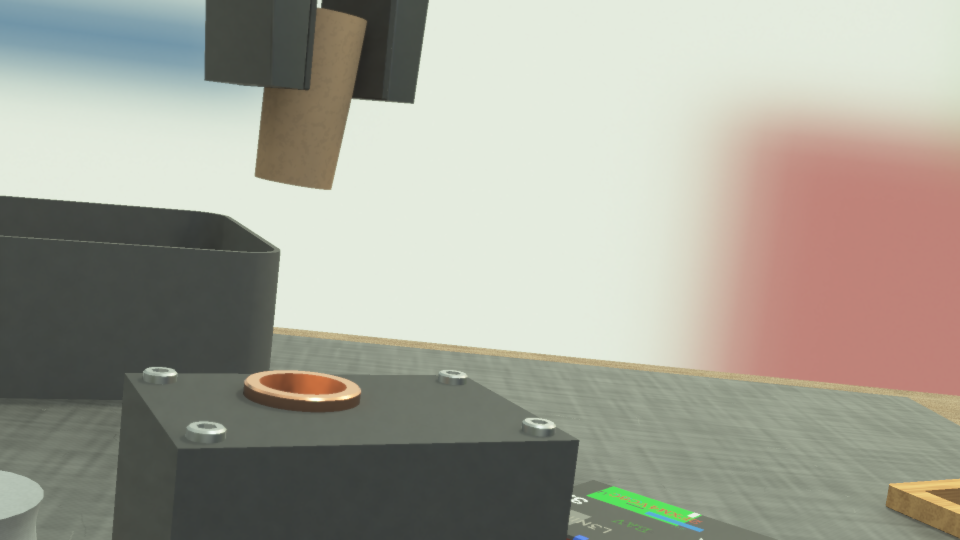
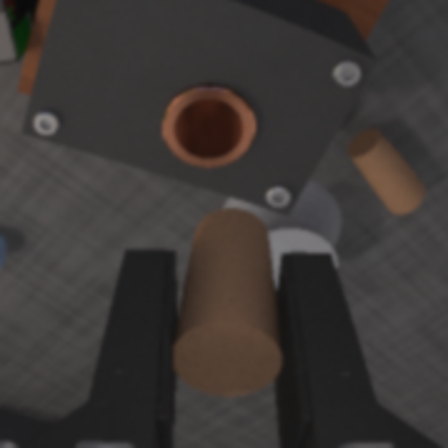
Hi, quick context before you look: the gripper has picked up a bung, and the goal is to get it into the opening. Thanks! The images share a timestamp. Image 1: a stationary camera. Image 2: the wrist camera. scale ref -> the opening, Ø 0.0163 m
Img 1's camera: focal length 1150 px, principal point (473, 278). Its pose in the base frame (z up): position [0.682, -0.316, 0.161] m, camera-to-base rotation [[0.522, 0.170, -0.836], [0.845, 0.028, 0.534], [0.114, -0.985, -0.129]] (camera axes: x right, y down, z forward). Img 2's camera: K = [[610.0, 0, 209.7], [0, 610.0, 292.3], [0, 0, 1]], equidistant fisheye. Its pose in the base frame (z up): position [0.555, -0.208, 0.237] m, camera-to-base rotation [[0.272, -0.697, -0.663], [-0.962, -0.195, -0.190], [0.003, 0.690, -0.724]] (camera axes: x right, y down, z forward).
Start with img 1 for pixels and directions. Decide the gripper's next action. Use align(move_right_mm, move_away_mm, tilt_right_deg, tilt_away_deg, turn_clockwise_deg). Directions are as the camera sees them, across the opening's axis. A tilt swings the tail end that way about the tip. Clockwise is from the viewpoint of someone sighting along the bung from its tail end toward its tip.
align(5.4, 0.2, -4, 0, 0)
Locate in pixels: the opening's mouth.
(303, 383)
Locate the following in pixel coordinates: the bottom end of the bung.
(293, 182)
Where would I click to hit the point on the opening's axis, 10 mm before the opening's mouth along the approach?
(308, 331)
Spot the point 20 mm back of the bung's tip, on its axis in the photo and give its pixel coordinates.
(311, 73)
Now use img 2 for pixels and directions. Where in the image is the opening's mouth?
(208, 129)
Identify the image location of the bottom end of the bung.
(231, 239)
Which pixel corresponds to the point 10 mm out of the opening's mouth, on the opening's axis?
(208, 151)
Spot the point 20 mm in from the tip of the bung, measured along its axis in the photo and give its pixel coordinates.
(228, 311)
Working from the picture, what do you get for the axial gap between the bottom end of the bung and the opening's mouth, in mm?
37.1
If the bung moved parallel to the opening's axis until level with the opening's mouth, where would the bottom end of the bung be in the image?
(226, 141)
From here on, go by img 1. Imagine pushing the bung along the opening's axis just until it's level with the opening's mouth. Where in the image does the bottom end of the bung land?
(274, 381)
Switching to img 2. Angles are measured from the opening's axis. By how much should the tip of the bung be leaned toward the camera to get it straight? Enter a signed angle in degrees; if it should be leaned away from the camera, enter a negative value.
2°
